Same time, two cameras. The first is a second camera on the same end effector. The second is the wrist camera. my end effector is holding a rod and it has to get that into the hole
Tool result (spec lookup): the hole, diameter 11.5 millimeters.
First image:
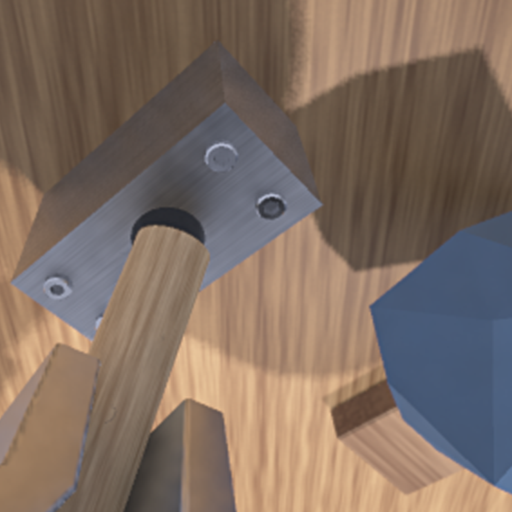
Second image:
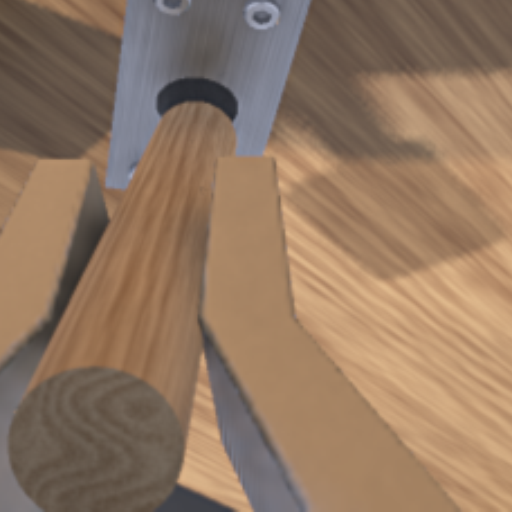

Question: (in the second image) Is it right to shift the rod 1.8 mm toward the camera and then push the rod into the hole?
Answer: No. Swing the rod's back end 4° right and 30° away from the camera, pivoting on its leading end. Then make that move, and push it straight in.
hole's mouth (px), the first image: (167, 238)
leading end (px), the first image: (173, 247)
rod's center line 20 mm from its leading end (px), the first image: (124, 375)
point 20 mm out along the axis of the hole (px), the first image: (163, 328)
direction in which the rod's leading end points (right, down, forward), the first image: [0.30, -0.81, 0.50]
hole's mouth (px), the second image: (197, 106)
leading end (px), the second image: (195, 141)
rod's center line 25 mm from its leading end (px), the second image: (168, 224)
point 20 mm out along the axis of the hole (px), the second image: (179, 233)
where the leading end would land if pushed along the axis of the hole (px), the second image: (199, 115)
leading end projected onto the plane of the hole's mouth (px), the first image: (174, 229)
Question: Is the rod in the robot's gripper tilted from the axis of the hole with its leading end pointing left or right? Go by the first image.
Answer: right
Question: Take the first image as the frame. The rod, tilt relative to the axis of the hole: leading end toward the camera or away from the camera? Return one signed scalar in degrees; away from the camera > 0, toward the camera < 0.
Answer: -26
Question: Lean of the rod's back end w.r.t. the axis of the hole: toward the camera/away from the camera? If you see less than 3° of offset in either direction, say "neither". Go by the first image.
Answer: away
